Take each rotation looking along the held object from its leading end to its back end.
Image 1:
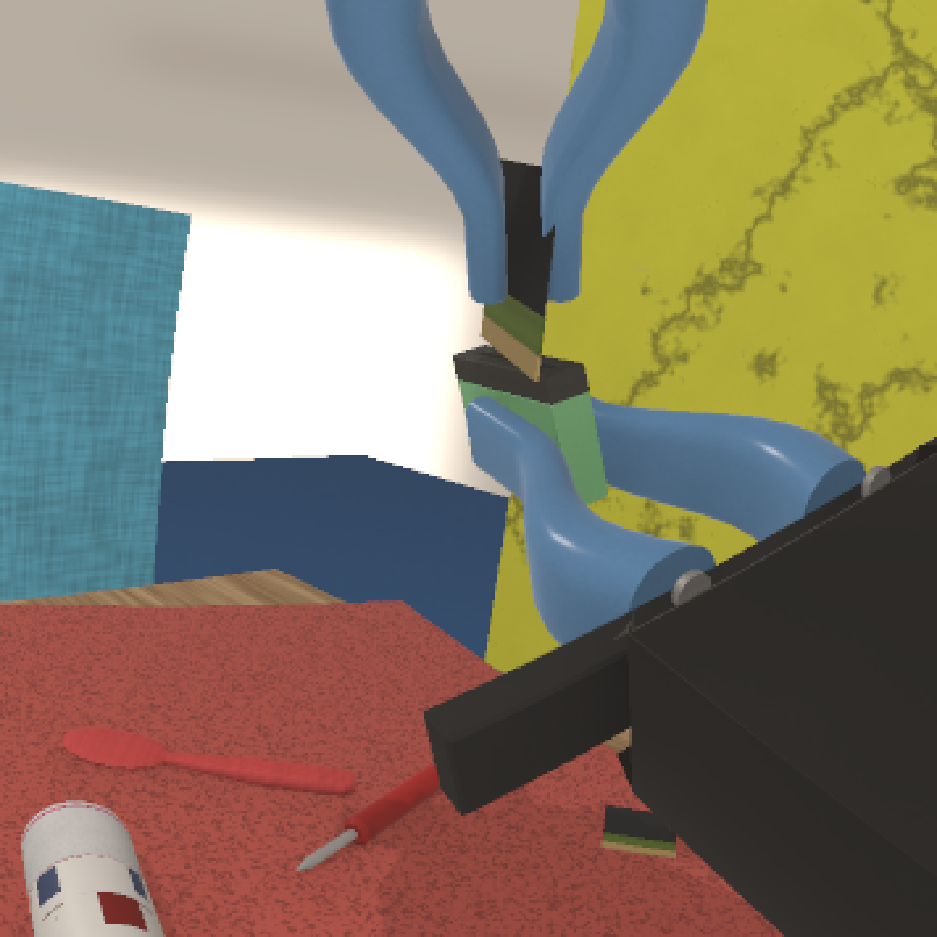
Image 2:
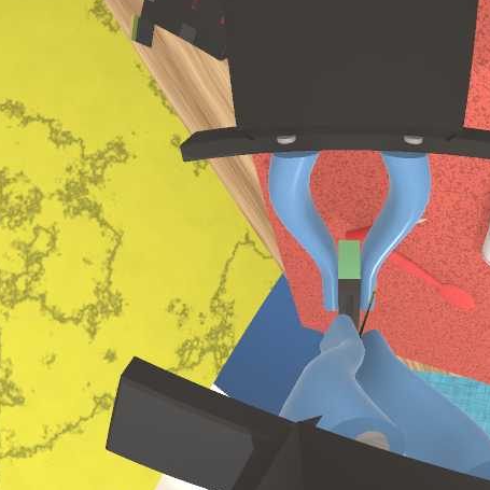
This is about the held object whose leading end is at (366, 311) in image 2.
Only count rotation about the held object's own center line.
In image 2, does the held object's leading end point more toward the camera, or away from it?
away
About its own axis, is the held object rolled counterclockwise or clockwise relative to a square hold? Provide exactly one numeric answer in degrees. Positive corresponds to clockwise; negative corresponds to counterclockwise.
19
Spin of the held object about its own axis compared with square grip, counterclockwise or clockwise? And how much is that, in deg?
19 deg clockwise
